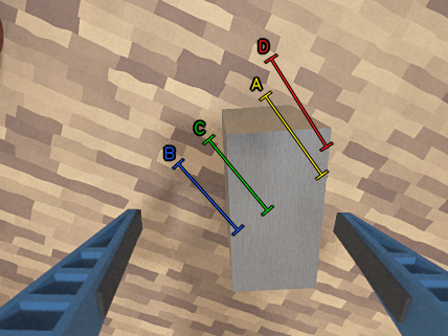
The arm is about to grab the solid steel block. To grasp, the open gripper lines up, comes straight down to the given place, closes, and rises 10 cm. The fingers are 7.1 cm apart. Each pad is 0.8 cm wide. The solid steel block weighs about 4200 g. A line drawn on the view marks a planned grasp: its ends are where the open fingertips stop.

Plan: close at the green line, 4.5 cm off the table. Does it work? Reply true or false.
false
